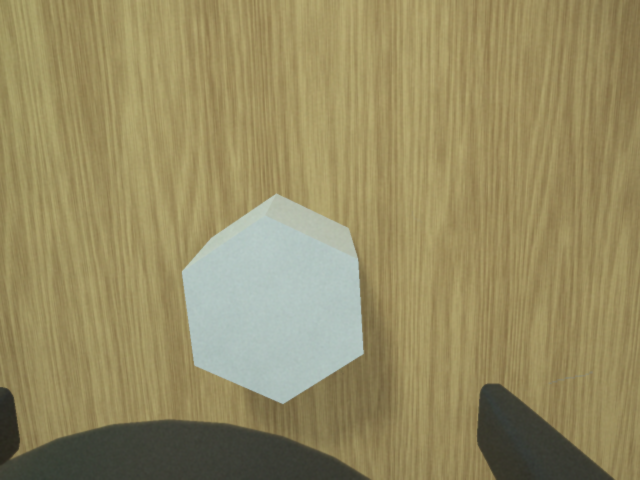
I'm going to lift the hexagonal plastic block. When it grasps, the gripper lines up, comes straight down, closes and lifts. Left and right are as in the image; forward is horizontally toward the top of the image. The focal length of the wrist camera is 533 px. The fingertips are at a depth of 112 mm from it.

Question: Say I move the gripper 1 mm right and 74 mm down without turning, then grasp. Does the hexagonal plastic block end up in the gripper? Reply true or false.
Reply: true

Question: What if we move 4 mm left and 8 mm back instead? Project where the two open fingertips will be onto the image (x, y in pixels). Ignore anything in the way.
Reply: [4, 454] and [458, 450]

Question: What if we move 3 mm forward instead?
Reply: [15, 407] and [478, 403]

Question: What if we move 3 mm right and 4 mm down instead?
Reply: [39, 408] and [484, 405]

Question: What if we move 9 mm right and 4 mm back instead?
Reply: [62, 436] and [518, 432]

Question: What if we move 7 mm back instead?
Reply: [23, 447] and [478, 443]

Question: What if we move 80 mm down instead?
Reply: [139, 295] and [411, 293]

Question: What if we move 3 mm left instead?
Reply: [4, 418] and [465, 415]

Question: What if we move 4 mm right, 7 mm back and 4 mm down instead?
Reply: [50, 435] and [489, 431]
